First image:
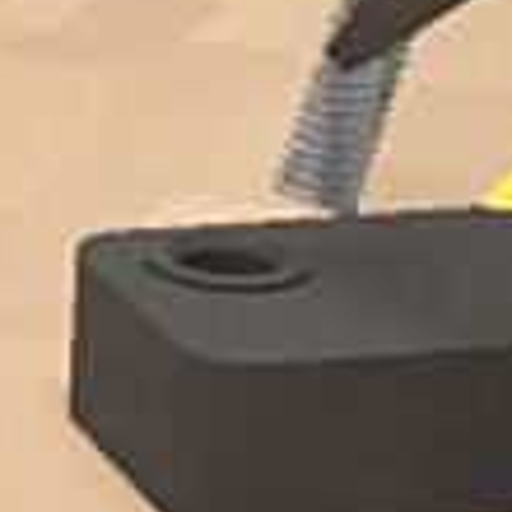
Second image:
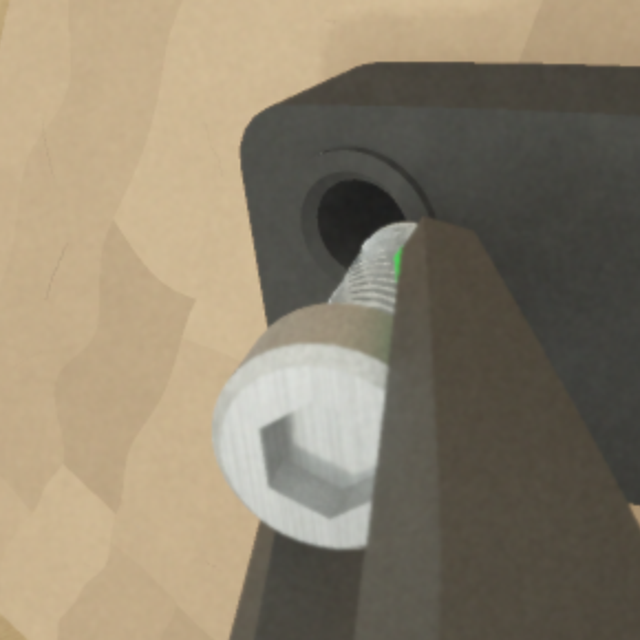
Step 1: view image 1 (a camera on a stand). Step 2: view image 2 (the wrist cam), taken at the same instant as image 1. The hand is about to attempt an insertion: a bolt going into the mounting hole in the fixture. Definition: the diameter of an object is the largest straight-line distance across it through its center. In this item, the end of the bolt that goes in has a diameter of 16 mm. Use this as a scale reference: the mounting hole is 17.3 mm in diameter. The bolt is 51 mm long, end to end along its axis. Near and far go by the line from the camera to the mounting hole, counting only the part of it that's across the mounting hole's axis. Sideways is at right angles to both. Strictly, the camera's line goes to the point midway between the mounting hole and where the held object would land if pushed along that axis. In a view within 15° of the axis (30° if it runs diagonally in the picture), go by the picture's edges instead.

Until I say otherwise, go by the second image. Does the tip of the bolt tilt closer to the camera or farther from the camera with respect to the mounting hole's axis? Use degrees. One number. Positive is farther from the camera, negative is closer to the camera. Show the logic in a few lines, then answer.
Tip at (410, 270)
50 mm back along its center line: (326, 454)
If it were straight, that would be at (204, 451)
The difference has a component of 76.9 px closer to the camera
At about 6.11 px/mm, that's 76.9 / 6.11 = 12.6 mm
Its tail end leans asin(12.6 / 50) = 15° that way, so its tip points farther from the camera
So: 15
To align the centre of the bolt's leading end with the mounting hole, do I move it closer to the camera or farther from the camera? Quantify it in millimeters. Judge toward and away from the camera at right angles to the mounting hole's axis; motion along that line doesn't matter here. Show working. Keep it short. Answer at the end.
The second image: tip at (410, 270), mounting hole at (356, 233)
The first image: tip at (312, 199), mounting hole at (227, 255)
Let g be the gap along the axis, d the offset away from the second image's camera, and s the offset downward in the second image
s ≈ 9.7 mm
In the second image it looks -3.2 mm out along the axis: 0.61 g + 0.79 d - 0.04 s = -3.2
In the first image it looks 10.8 mm out along the axis: 0.94 g - 0.3 d - 0.15 s = 10.8
Solving: g = 9.5 mm, d = -10.9 mm
So: 10.9 mm farther
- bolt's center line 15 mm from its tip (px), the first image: (341, 118)
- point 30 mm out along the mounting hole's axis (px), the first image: (238, 91)
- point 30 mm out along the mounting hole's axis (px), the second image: (250, 312)
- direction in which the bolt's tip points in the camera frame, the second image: [0.28, -0.39, 0.88]
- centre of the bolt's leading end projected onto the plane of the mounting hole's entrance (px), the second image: (437, 246)
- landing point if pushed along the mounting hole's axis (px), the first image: (309, 251)
